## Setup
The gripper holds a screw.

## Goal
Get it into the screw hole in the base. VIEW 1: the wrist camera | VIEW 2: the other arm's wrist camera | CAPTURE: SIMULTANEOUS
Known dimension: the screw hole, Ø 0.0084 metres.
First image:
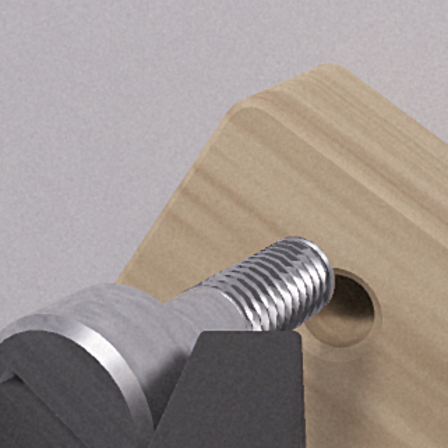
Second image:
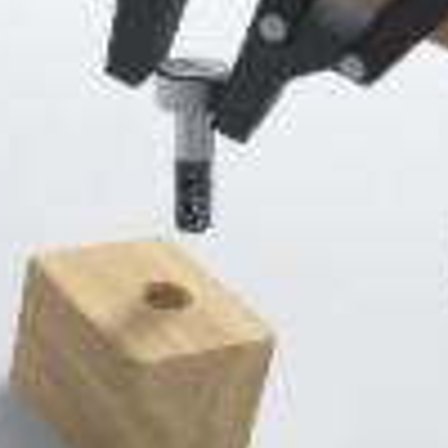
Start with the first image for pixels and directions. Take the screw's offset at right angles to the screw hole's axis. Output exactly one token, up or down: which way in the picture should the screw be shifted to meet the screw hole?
down
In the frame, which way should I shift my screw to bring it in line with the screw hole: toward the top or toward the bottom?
bottom
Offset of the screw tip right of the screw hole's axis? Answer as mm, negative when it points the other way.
0.3
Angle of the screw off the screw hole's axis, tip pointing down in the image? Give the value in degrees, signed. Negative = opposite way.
1
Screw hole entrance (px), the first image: (334, 315)
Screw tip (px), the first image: (300, 275)
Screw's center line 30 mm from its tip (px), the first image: (77, 414)
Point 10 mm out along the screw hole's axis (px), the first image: (304, 354)
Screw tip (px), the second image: (193, 227)
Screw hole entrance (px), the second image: (165, 295)
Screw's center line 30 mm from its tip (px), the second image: (193, 77)
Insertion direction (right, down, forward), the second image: [-0.08, 0.88, 0.47]
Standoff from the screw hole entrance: 11.4 mm
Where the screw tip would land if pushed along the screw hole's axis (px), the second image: (182, 278)
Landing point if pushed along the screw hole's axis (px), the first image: (335, 238)
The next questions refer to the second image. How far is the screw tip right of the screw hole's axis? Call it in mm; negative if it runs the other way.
2.6
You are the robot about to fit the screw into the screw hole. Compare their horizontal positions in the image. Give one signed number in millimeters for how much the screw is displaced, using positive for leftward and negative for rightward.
-2.6 mm
